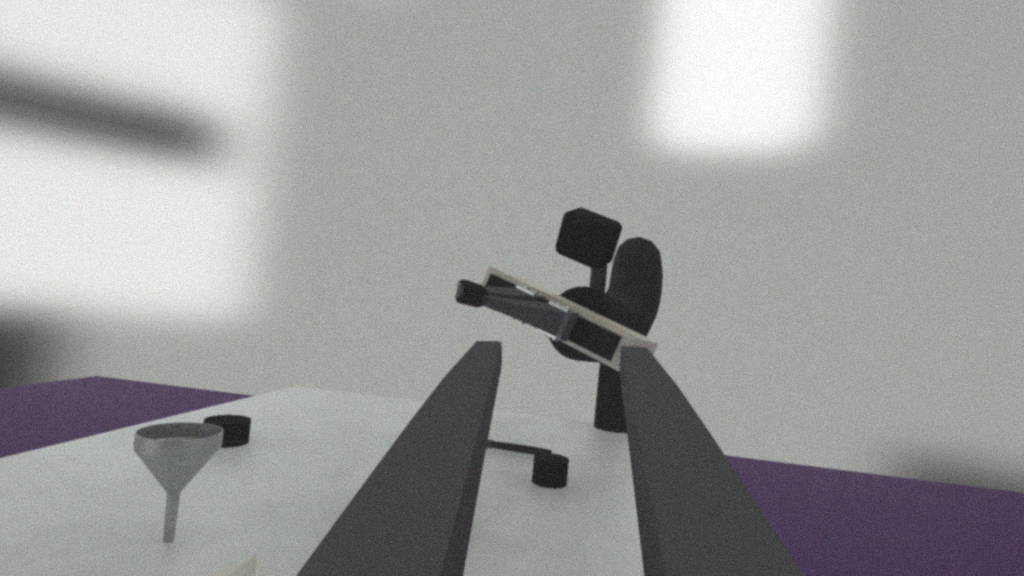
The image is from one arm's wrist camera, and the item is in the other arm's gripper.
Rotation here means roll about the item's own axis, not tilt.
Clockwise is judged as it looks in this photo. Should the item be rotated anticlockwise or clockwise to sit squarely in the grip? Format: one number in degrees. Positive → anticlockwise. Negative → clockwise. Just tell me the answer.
-18.9
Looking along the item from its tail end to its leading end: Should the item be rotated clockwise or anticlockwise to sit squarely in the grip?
Anticlockwise
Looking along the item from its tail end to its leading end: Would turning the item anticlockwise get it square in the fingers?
Yes
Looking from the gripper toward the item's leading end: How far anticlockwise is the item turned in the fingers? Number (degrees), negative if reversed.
-18.9
